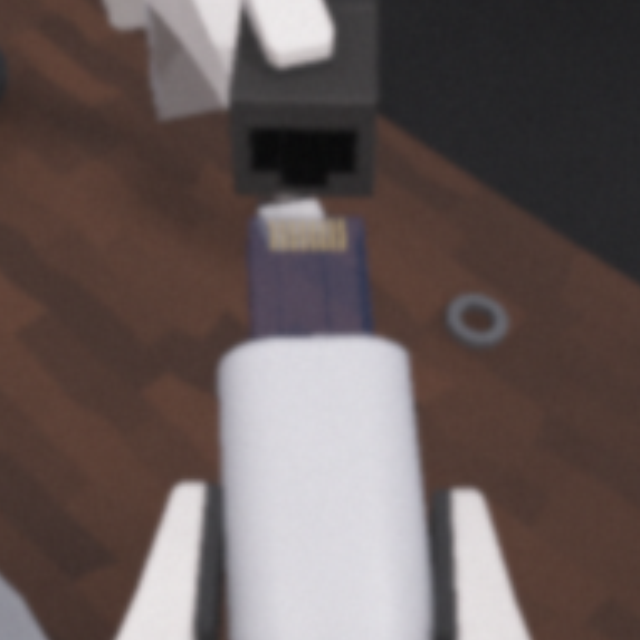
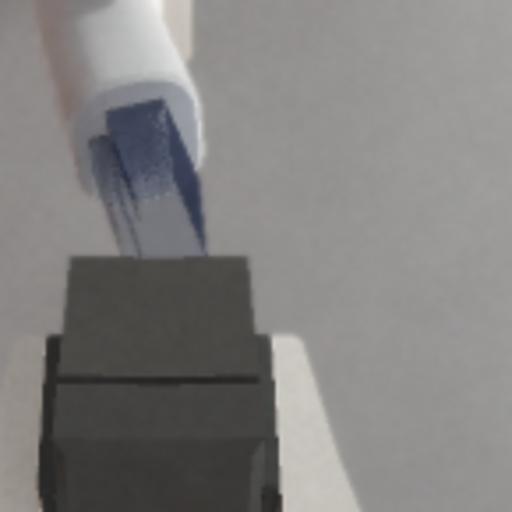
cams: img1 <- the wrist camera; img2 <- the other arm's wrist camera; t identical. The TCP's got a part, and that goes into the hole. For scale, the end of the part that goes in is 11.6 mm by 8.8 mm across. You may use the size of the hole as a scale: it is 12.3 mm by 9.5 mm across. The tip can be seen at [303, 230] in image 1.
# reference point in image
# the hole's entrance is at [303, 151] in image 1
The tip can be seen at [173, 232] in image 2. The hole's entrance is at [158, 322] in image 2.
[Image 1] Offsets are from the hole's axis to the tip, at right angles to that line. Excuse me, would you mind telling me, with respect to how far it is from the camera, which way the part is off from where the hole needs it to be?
Too near the camera

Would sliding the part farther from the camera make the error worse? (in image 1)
No

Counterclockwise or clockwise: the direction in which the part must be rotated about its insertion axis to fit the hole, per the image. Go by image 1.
counterclockwise

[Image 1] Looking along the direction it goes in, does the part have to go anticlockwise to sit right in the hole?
Yes

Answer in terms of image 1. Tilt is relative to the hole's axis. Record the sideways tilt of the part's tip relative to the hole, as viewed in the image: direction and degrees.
Left, 6°

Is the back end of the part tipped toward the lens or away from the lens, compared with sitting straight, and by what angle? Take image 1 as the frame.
Away from the lens, 14°

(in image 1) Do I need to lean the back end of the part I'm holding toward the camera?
Yes.

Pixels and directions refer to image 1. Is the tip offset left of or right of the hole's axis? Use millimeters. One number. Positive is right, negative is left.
0

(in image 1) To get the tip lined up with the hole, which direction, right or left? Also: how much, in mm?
0 mm

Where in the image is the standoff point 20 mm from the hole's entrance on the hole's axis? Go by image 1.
[295, 288]

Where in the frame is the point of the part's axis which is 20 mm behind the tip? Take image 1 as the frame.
[315, 410]

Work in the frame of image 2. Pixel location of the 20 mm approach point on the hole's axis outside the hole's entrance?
[158, 198]

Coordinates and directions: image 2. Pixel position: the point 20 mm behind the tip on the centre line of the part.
[128, 117]

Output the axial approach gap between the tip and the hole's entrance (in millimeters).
13

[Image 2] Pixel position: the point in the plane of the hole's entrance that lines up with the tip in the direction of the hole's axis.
[175, 318]

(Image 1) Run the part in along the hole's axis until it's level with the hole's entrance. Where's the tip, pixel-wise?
[308, 142]

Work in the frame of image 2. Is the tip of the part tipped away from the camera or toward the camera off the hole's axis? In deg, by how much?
5° away
